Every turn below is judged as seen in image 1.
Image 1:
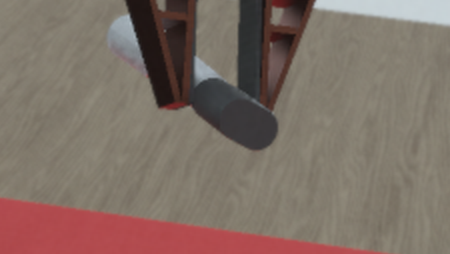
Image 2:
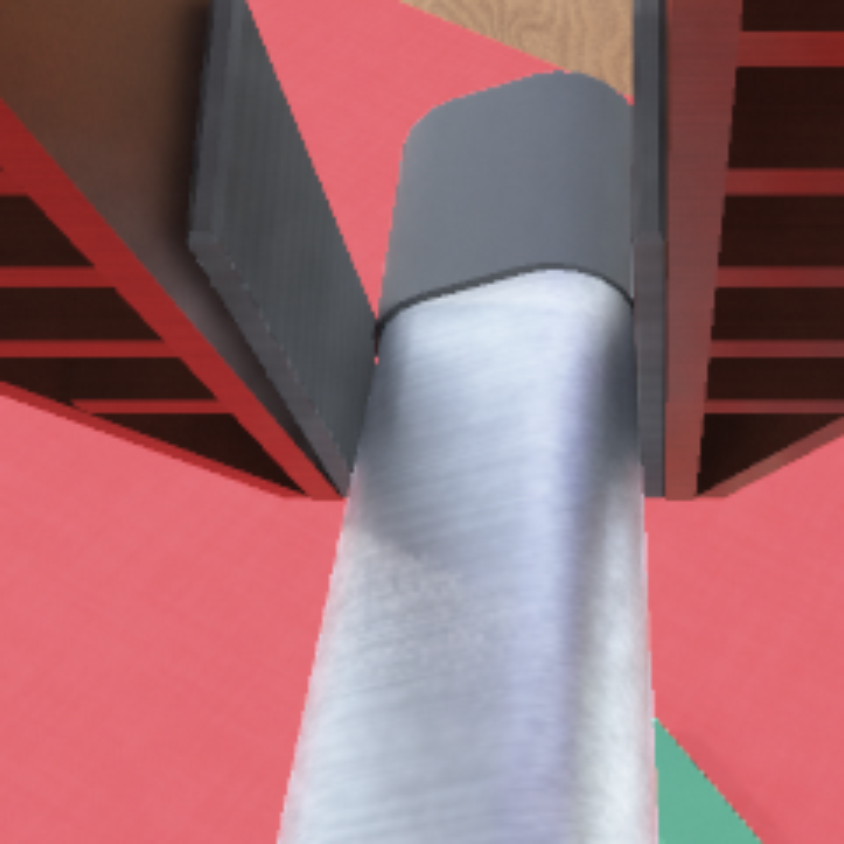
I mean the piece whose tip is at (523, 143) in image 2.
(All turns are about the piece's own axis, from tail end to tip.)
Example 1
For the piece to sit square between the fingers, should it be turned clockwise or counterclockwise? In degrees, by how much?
Counterclockwise, 20.3°
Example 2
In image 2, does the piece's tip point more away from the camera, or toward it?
Away
